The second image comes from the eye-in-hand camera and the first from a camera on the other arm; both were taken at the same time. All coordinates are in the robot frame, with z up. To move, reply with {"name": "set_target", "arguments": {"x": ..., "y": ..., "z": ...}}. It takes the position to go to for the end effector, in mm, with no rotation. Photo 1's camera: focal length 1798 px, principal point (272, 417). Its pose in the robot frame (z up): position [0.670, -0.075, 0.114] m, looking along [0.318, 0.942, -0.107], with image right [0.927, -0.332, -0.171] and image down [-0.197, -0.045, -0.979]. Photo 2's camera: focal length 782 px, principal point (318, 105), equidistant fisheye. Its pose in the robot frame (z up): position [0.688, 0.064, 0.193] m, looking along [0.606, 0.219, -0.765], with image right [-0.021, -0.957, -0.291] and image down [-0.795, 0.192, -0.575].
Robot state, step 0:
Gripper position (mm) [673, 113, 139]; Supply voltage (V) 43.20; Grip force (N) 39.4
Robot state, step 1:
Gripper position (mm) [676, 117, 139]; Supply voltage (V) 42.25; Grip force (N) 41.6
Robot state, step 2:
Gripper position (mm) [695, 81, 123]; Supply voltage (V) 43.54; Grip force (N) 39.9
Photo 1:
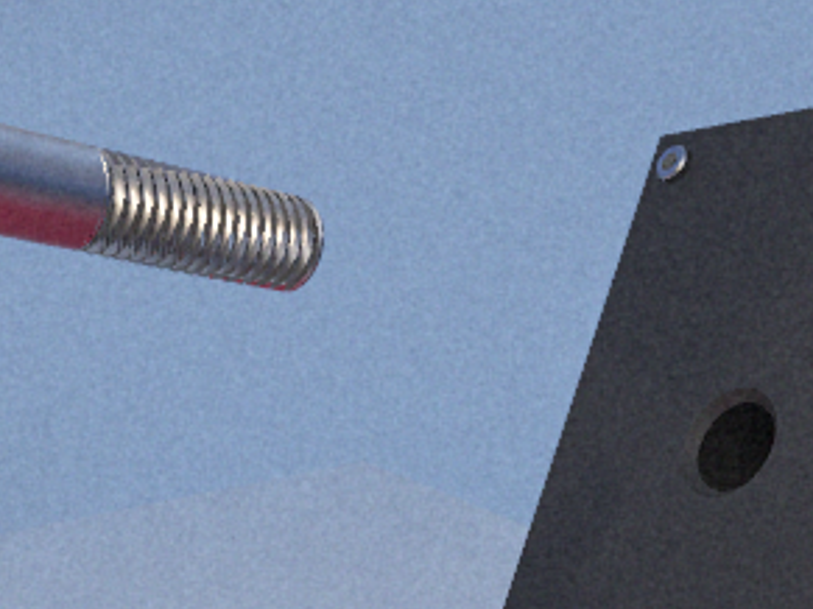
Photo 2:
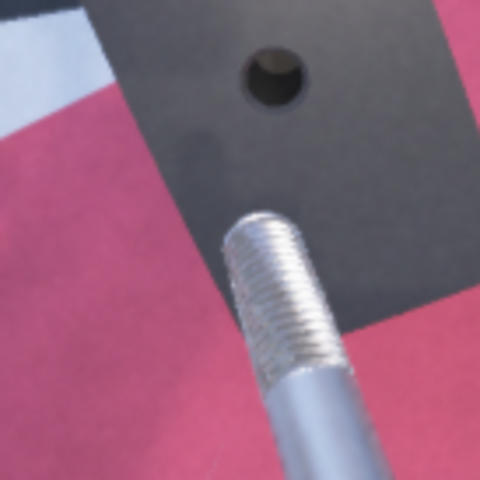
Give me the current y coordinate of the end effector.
81 mm
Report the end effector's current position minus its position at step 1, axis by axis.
[19, -36, -16]
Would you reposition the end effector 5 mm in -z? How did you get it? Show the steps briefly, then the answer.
Now at [695, 81, 123]
Move by [0, 0, -5]
x: 695 + 0 = 695
y: 81 + 0 = 81
z: 123 - 5 = 118
So: {"name": "set_target", "arguments": {"x": 695, "y": 81, "z": 118}}
